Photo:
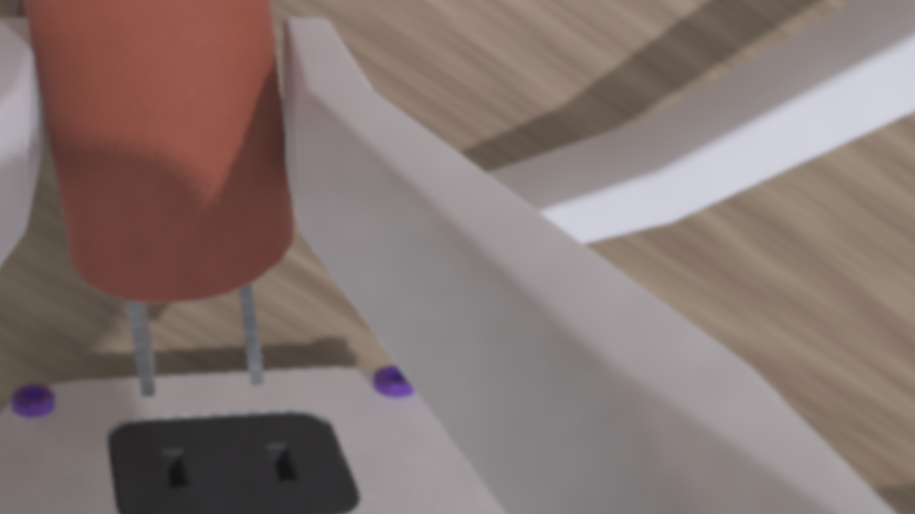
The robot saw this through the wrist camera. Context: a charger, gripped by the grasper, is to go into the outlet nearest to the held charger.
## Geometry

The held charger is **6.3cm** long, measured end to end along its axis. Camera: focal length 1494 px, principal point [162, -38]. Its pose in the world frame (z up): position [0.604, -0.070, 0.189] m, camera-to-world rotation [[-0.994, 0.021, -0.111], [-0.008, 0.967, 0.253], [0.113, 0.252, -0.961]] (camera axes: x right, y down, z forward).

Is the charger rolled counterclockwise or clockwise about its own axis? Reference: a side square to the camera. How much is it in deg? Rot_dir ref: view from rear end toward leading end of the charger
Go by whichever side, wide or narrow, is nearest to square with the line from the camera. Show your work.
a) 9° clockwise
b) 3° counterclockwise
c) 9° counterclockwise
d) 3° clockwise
Across its leading end, its midline runs from [142, 381] to [262, 368]
Square to the camera, that would run from [142, 383] to [261, 366]
So it's rolled about 3° clockwise
Answer: d
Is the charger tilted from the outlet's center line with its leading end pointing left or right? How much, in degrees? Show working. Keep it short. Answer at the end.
Leading end at [202, 374]
30 mm back along its center line: [170, 156]
If it were straight, that would be at [206, 135]
The difference has a component of 34.5 px left
At about 9.0 px/mm, that's 34.5 / 9.0 = 3.8 mm
Its rear end leans asin(3.8 / 30) = 7° that way, so its leading end points right
Answer: Right, 7°
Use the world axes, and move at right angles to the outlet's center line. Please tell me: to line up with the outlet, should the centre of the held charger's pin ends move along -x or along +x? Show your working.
Move right ≈ 3.4 mm, along [-0.99, 0.00, 0.16]
Move farther from the camera ≈ -2.5 mm, along [-0.16, 0.00, -0.99]
x: 3.4 × -0.99 + -2.5 × -0.16 = -3.0 mm
Answer: -x
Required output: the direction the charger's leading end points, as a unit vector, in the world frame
[-0.15, 0.98, -0.14]
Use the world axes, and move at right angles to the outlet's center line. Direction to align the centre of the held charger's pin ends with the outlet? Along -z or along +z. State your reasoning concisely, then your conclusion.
Move right ≈ 3.4 mm, along [-0.99, 0.00, 0.16]
Move farther from the camera ≈ -2.5 mm, along [-0.16, 0.00, -0.99]
z: 3.4 × 0.16 + -2.5 × -0.99 = 3.0 mm
Answer: +z
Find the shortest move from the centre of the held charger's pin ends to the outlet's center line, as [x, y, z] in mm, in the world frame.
[-3.0, 0.0, 3.0]
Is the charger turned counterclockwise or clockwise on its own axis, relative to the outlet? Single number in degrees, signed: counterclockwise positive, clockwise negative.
-6
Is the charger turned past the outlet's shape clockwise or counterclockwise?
clockwise
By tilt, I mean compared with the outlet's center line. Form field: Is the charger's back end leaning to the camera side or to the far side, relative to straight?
The back end leans 9° to the camera side.
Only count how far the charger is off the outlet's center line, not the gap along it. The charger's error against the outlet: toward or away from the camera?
Away
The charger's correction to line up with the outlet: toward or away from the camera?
Toward
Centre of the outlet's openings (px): [229, 464]
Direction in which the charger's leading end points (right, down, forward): [0.13, 0.91, 0.40]
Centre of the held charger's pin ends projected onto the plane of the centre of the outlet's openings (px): [201, 451]
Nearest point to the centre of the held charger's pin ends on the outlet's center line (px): [231, 387]
